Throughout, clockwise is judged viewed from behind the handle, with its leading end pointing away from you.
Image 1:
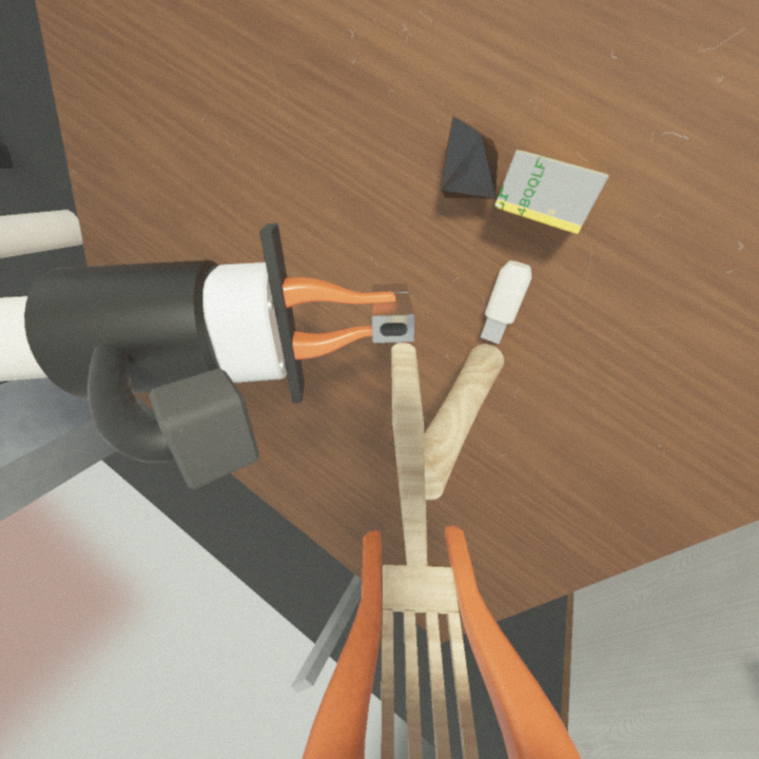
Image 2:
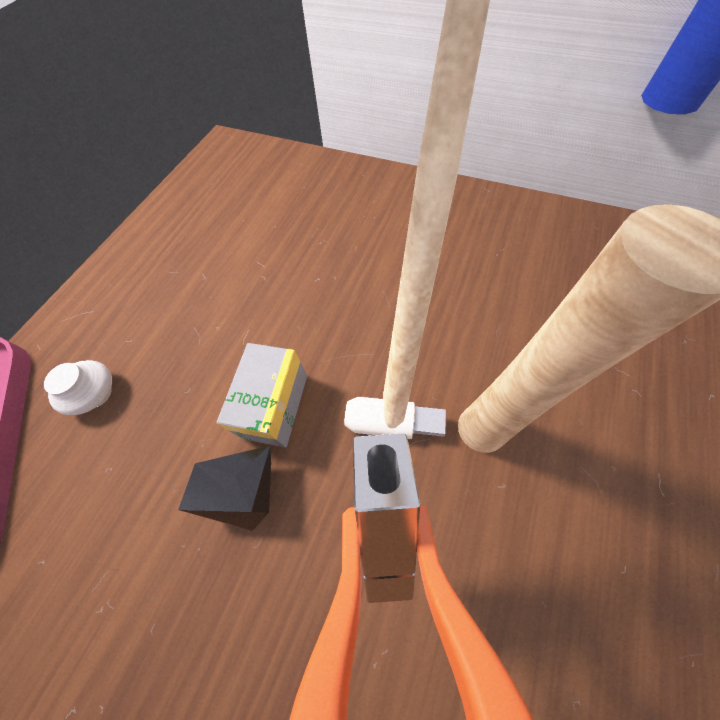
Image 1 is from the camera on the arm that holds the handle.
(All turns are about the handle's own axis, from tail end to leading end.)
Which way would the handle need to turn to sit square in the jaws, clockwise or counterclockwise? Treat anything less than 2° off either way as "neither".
Counterclockwise
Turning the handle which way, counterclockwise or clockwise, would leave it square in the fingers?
Counterclockwise
